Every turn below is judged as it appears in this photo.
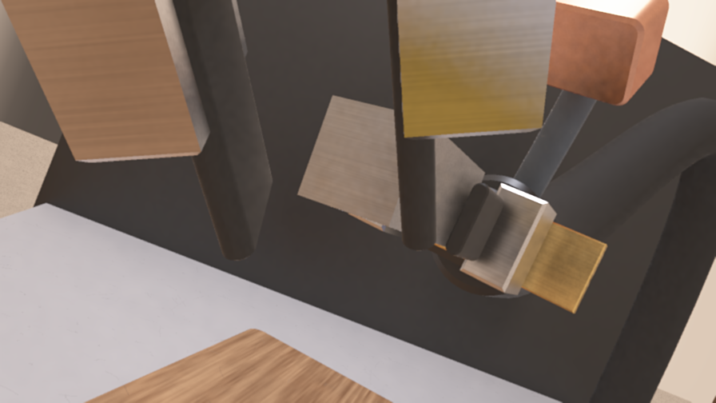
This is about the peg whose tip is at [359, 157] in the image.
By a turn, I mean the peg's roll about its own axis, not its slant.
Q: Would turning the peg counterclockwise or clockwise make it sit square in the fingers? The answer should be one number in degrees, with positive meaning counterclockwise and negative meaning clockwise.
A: -6.6
